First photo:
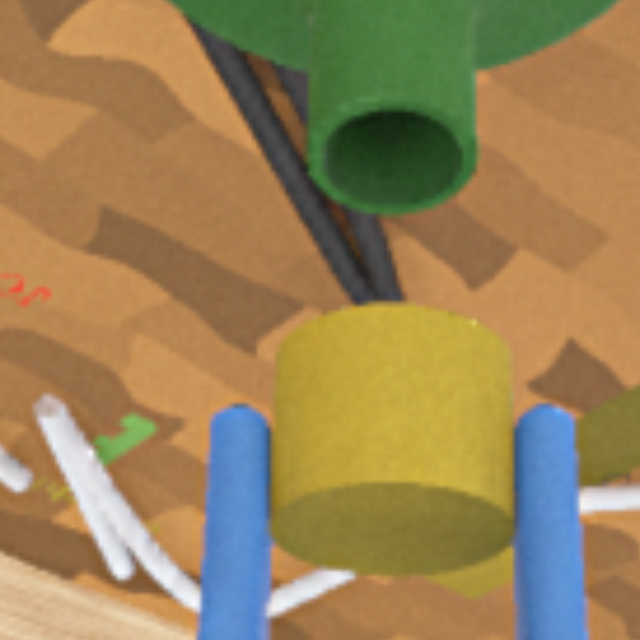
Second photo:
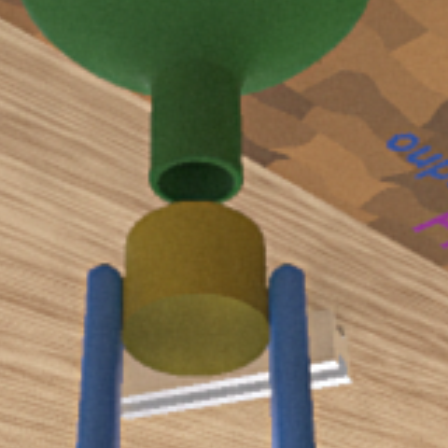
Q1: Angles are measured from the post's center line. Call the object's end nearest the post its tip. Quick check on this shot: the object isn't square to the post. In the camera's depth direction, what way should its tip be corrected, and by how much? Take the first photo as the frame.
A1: Away from the camera, 9°
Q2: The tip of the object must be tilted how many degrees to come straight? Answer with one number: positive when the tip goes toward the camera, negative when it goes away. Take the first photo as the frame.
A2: -9°
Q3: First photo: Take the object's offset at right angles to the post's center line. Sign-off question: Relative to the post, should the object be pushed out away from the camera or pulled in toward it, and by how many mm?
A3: In toward the camera, 7 mm
